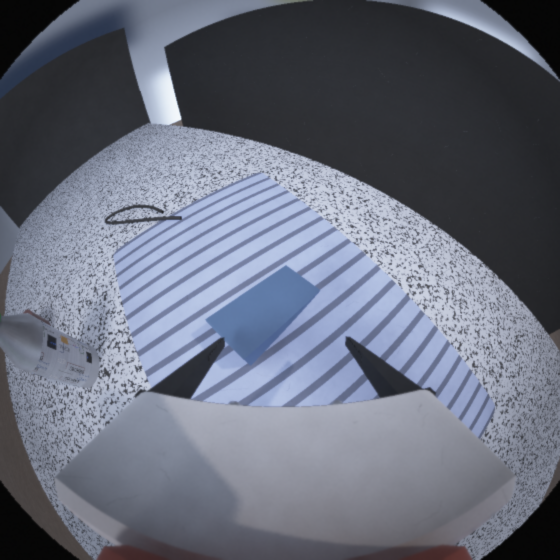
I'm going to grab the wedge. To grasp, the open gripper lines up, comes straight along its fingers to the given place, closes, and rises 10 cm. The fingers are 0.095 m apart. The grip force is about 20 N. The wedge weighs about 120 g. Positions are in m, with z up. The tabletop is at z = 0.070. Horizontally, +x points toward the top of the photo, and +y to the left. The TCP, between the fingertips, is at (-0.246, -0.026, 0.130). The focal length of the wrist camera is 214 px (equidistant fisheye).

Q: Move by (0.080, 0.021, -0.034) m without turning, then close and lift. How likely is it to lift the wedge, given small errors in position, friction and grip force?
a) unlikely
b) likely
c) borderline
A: a
